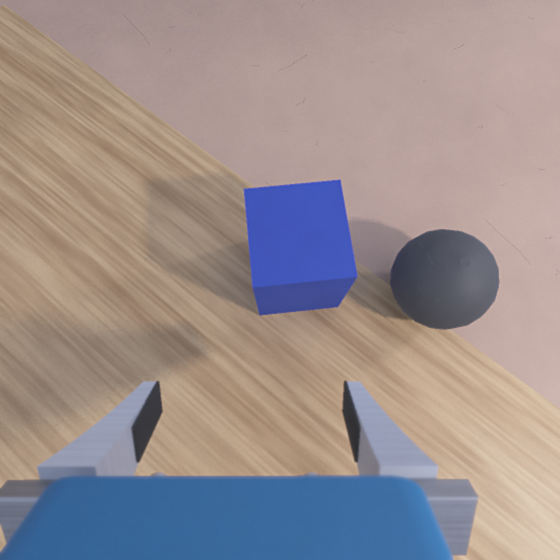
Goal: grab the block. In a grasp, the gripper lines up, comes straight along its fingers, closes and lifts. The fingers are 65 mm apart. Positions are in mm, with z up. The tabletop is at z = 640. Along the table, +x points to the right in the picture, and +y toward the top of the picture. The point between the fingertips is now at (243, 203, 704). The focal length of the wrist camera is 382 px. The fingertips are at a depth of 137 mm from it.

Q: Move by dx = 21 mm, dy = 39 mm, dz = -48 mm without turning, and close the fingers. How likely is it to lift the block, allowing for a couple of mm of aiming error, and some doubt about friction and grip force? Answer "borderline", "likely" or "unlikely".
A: unlikely

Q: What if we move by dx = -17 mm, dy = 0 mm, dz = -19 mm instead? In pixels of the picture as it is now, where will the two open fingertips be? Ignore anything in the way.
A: (132, 395) and (292, 395)

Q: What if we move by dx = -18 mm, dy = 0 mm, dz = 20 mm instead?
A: (84, 396) and (295, 395)

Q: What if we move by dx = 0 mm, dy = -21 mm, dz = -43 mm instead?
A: (185, 444) and (330, 444)

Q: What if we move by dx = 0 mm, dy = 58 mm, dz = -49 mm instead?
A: (199, 281) and (322, 281)

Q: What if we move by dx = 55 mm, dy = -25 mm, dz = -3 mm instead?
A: (317, 470) and (504, 470)

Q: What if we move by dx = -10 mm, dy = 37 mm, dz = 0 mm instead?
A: (143, 295) and (311, 295)

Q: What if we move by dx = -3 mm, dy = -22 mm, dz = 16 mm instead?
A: (129, 474) and (345, 473)

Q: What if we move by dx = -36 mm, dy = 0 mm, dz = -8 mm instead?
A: (73, 396) and (245, 396)
